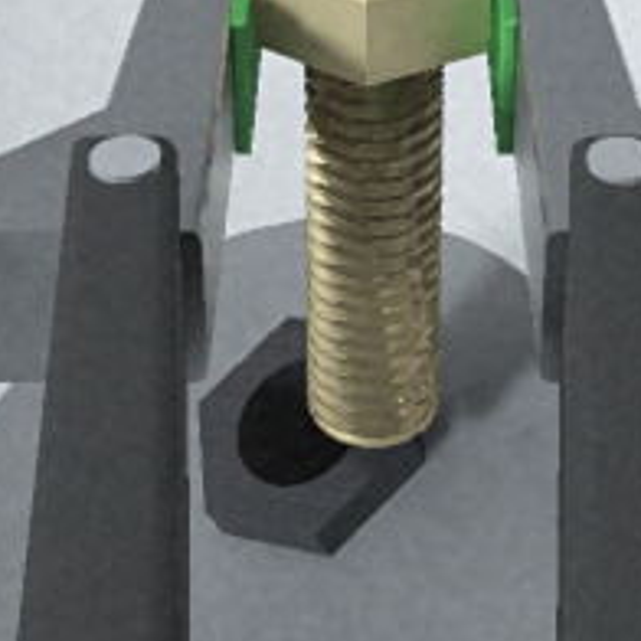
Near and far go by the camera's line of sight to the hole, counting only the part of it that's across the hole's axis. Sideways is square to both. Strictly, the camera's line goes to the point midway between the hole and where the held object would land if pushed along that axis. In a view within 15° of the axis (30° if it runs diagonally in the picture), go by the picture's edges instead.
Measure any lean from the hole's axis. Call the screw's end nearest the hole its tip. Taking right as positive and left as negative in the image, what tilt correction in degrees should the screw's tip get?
28.0°
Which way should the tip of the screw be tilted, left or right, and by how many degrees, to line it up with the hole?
Right, 28.0 degrees
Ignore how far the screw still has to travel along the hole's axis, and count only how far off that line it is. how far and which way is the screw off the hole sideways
6.1 mm right
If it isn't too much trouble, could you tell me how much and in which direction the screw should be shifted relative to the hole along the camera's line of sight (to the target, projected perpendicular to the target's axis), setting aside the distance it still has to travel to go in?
6.3 mm away from the camera
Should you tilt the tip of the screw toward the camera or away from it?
away
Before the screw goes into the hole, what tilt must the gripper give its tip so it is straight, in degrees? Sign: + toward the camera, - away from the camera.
-1.8°
